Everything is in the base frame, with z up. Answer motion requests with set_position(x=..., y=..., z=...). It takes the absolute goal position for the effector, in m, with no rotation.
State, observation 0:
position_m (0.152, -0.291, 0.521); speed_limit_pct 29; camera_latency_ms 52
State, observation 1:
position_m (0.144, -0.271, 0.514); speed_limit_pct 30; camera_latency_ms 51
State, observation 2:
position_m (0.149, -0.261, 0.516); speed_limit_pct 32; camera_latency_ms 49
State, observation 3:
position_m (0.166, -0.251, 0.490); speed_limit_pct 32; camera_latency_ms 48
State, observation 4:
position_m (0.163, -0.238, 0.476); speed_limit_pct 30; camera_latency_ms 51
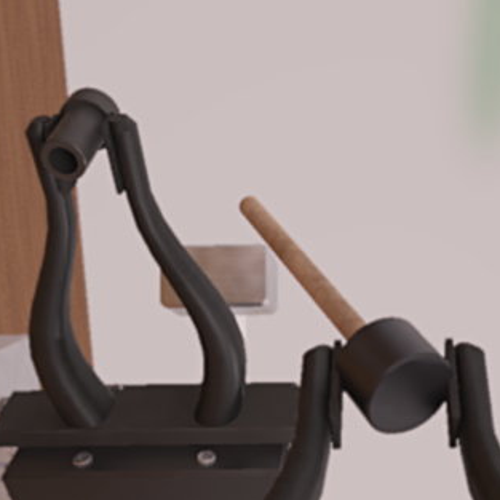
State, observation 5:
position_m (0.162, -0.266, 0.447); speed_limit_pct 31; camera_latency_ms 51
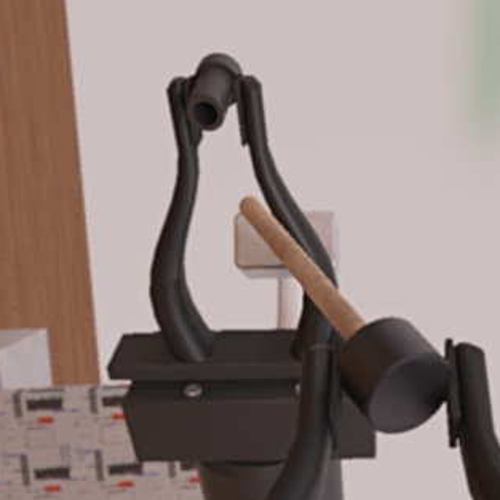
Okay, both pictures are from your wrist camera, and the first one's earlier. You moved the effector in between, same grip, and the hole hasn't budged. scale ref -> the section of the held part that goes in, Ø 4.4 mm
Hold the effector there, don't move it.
set_position(x=0.162, y=-0.266, z=0.447)
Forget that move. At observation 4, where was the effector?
(0.163, -0.238, 0.476)
